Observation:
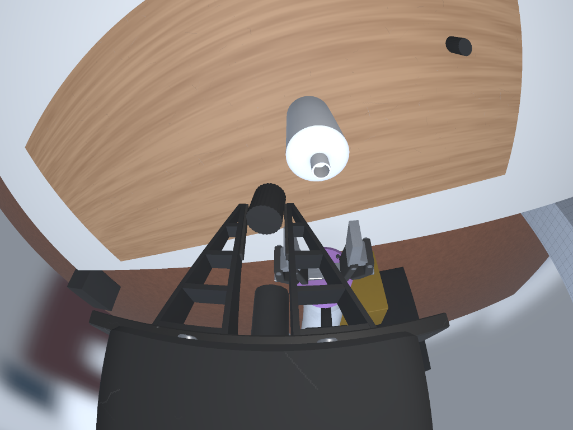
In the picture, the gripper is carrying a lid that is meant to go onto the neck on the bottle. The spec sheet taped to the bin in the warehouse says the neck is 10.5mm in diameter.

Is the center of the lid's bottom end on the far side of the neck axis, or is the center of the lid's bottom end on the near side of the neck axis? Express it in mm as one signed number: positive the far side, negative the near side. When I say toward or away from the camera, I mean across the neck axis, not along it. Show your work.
Leading end at [270, 197], neck at [321, 171]
Gap along the axis ≈ 11.7 mm
Pushed straight on, it lands at [271, 183]
Its miss has a component of 10.7 px to the far side
Scale that way ≈ 1.52 px/mm
Offset = 10.7 / 1.52 = 7.0 mm
Answer: 7.0
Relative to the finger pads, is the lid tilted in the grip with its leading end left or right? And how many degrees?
7 deg right
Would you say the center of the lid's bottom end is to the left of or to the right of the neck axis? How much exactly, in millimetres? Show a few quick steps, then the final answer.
Leading end at [270, 197], neck at [321, 171]
Gap along the axis ≈ 11.7 mm
Pushed straight on, it lands at [271, 183]
Its miss has a component of 50.9 px left
Scale that way ≈ 1.84 px/mm
Offset = 50.9 / 1.84 = 27.7 mm
Answer: 27.7 mm left
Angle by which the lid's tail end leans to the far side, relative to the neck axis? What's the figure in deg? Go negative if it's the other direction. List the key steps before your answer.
If it were straight, the lid would be seen about 39° from end-on
It's seen about 33° from end-on
Its tail end leans 39 - 33 = 6° to the near side, so its leading end points to the far side
Answer: -6
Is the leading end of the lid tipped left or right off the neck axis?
right
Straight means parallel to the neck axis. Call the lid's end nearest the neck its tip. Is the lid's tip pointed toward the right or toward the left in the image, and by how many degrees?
Toward the right, 4°
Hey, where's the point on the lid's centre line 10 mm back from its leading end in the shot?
[267, 208]
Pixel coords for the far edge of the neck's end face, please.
[321, 179]
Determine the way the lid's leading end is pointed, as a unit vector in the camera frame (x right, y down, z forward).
[0.08, -0.60, 0.80]
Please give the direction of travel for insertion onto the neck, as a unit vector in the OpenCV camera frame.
[0.01, -0.69, 0.73]
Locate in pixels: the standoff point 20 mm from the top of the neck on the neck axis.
[326, 194]
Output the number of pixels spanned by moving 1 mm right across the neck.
1.8
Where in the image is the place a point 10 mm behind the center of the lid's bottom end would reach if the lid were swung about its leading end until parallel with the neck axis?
[268, 210]
